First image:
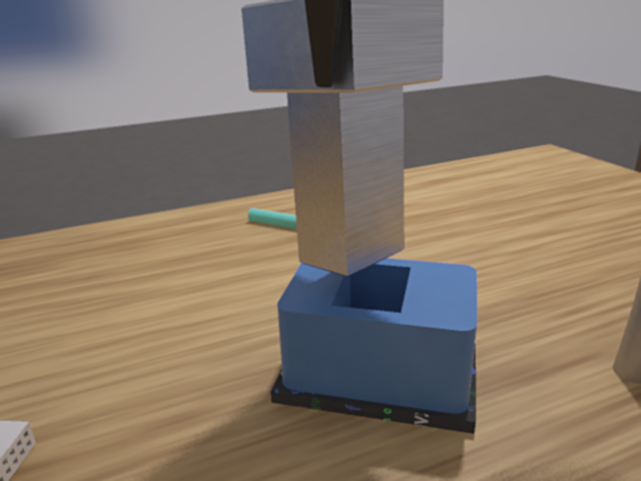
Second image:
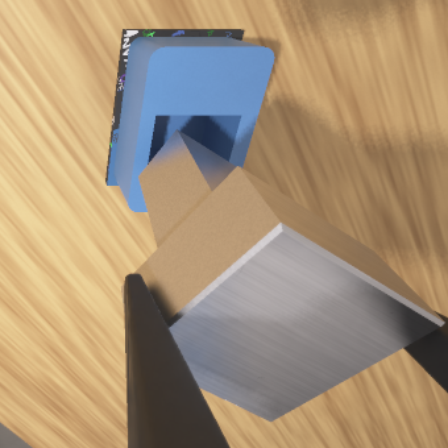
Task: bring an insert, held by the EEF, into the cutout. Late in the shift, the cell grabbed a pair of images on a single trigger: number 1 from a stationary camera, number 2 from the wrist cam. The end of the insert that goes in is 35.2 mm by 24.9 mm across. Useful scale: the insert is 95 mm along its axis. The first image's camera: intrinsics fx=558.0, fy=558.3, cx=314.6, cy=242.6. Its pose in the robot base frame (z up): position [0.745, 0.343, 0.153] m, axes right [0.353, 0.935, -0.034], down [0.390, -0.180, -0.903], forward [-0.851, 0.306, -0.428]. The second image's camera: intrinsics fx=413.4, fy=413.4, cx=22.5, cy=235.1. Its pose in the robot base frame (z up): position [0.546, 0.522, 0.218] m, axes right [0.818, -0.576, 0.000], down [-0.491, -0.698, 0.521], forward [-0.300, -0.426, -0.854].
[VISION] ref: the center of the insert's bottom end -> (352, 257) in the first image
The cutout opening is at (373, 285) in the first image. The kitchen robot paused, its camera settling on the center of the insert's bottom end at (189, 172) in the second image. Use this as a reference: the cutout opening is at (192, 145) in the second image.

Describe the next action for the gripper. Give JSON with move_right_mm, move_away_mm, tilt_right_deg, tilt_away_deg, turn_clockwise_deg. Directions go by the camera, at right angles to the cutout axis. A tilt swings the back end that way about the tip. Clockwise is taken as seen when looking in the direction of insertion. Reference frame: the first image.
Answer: {"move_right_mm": 8.2, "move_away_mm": -4.3, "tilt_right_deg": 2, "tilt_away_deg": -7, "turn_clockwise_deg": -29}
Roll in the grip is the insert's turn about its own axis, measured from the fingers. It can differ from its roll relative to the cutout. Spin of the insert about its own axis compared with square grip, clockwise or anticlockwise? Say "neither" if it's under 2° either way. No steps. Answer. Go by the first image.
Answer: clockwise
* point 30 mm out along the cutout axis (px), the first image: (374, 215)
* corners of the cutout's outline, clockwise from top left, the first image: (350, 261), (411, 267), (401, 313), (331, 305)
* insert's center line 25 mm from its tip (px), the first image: (350, 196)
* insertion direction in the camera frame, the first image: [0.03, 0.90, 0.43]
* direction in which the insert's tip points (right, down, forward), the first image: [0.06, 0.95, 0.32]
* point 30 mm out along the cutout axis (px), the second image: (219, 171)
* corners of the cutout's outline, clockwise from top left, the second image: (155, 115), (241, 115), (225, 172), (146, 172)
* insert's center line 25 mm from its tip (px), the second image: (203, 201)
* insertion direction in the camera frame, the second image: [0.00, -0.52, 0.85]
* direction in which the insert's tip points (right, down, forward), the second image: [0.11, -0.56, 0.82]
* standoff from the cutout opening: 9.9 mm
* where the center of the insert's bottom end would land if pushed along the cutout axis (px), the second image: (181, 164)
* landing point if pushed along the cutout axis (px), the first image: (352, 279)
